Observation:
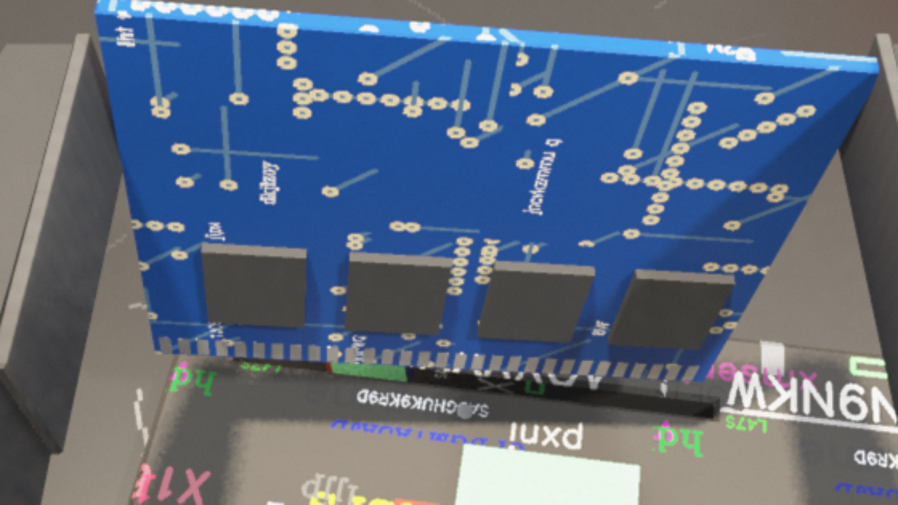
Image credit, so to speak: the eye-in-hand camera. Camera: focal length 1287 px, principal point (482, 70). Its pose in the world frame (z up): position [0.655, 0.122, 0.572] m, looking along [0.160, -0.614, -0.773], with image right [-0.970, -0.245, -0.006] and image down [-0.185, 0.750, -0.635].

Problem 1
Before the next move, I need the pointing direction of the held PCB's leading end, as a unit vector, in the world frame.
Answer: [0.12, 0.02, -0.99]
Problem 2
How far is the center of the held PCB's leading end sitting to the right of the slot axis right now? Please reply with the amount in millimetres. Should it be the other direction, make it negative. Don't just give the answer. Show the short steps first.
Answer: Leading end at (434, 362), slot at (470, 379)
Gap along the axis ≈ 19.4 mm
Pushed straight in, it lands at (440, 434)
Its miss has a component of 32.8 px left
Scale that way ≈ 7.98 px/mm
Offset = 32.8 / 7.98 = 4.1 mm
Final answer: -4.1
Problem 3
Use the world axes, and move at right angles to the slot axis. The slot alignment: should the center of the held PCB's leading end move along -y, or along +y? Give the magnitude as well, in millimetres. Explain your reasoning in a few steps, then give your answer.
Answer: Move right ≈ 4.1 mm, along [-0.95, -0.31, 0.00]
Move to the far side ≈ 7.1 mm, along [0.31, -0.95, 0.00]
y: 4.1 × -0.31 + 7.1 × -0.95 = -8.0 mm
Final answer: 8.0 mm -y
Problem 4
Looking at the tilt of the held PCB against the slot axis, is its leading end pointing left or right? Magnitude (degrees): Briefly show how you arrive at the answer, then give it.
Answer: Leading end at (434, 362)
50 mm back along its center line: (488, 90)
If it were straight, that would be at (412, 81)
The difference has a component of 75.1 px right
At about 12.22 px/mm, that's 75.1 / 12.22 = 6.1 mm
Its top leans asin(6.1 / 50) = 7° that way, so its leading end points left
Final answer: 7 degrees left
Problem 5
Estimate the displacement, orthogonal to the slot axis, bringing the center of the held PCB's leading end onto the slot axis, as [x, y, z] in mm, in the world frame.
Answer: [-1.7, -8.0, 0.0]
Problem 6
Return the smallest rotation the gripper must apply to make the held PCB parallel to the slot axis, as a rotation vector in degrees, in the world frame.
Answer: [-1, 7, 0]
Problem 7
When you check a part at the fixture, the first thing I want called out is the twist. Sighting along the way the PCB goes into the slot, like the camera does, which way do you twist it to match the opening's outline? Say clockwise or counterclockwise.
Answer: clockwise
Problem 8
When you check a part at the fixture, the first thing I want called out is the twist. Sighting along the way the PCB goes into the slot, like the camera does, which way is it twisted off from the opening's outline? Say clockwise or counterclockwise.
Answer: counterclockwise
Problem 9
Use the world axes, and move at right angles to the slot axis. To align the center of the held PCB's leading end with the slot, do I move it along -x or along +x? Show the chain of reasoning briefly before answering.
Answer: Move right ≈ 4.1 mm, along [-0.95, -0.31, 0.00]
Move to the far side ≈ 7.1 mm, along [0.31, -0.95, 0.00]
x: 4.1 × -0.95 + 7.1 × 0.31 = -1.7 mm
Final answer: -x
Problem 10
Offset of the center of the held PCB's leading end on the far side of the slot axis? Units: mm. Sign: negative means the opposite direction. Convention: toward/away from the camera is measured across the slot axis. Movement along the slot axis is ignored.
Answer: -7.1
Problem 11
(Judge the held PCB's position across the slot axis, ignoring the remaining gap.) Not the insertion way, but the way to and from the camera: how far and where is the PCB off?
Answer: 7.1 mm too close to the camera
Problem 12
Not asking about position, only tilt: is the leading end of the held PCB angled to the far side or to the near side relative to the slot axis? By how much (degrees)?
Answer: 1 degree to the far side
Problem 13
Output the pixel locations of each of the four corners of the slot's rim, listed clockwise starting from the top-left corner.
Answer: (239, 343), (710, 400), (710, 416), (235, 358)
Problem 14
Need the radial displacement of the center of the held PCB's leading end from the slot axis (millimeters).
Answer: 8.2
